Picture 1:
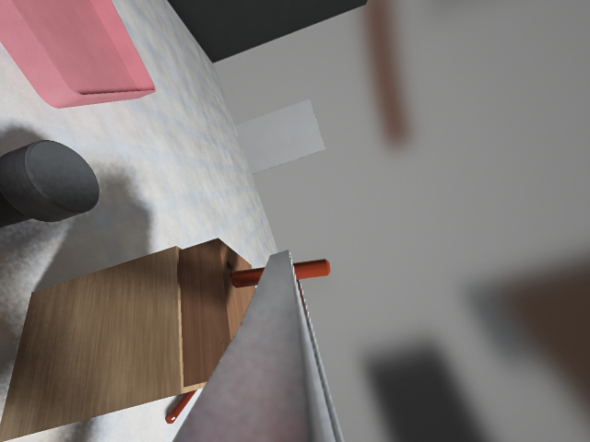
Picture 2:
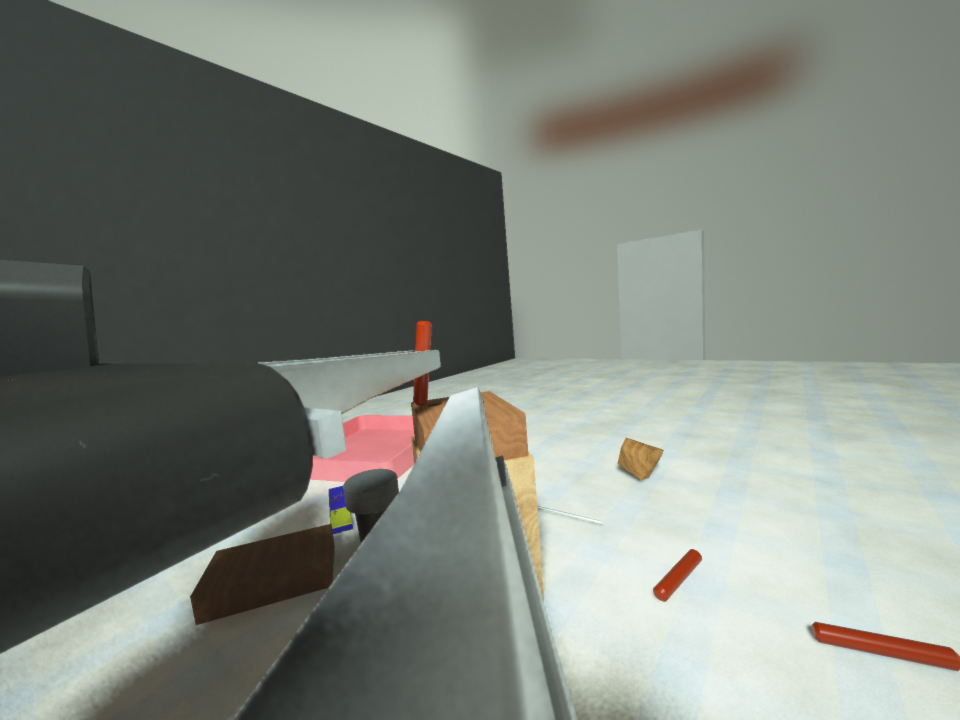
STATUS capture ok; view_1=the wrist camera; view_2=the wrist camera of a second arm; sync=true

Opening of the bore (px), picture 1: [231, 269]
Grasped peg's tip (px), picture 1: [232, 280]
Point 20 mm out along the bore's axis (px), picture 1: [268, 257]
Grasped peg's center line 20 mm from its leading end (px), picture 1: [275, 274]
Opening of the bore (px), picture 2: [433, 404]
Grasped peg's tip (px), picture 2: [420, 404]
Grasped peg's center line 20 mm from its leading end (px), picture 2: [422, 368]
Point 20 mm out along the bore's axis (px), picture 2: [429, 369]
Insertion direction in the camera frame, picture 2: [0.09, 0.99, 0.13]
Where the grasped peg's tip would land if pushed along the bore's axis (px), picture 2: [420, 409]
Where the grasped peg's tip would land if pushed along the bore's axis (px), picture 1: [226, 281]
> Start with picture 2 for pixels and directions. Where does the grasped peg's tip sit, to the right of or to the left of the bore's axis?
Left
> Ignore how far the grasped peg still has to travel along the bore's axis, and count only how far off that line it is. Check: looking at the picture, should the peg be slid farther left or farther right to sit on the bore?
Farther right
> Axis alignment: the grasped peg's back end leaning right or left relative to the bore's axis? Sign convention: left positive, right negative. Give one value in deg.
-9
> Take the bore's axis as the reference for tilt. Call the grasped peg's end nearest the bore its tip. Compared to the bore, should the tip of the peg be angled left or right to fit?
Right.
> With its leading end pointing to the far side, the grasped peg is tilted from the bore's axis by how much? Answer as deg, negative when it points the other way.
6
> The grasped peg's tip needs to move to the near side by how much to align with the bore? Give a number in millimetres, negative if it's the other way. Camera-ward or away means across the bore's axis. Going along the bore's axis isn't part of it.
-9.5
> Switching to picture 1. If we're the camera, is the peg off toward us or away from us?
toward us
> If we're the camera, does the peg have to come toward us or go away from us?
away from us
